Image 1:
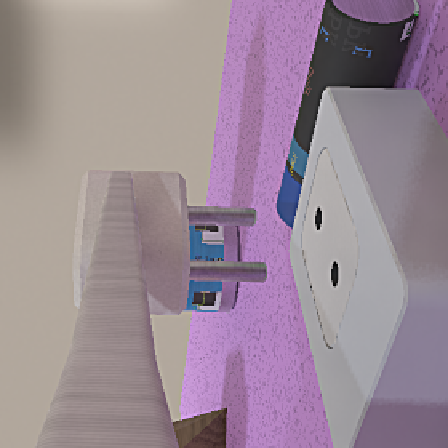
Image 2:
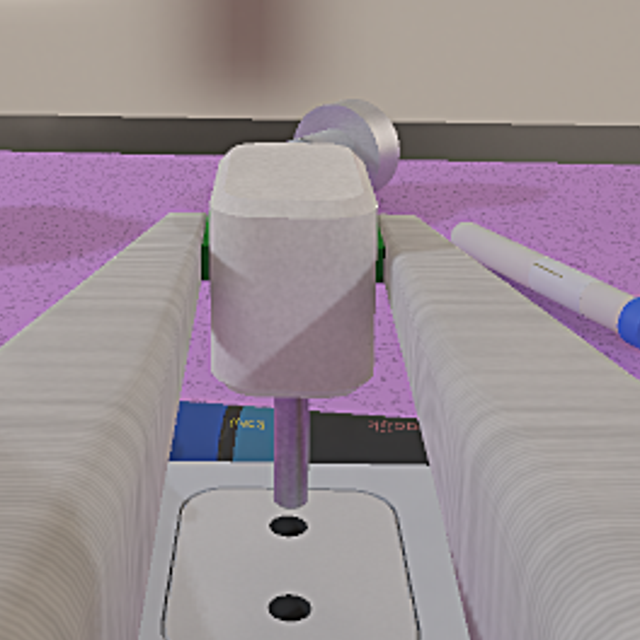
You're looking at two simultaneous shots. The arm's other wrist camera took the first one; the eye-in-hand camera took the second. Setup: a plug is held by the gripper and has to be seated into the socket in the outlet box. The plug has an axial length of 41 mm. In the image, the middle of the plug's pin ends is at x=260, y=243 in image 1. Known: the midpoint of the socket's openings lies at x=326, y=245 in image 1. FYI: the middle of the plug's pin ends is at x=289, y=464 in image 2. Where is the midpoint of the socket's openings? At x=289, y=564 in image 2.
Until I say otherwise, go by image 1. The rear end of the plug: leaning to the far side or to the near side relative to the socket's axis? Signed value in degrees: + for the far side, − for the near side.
0
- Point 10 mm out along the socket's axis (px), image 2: x=289, y=497
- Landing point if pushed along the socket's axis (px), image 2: x=289, y=564
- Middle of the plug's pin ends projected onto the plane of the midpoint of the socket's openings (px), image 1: x=326, y=245
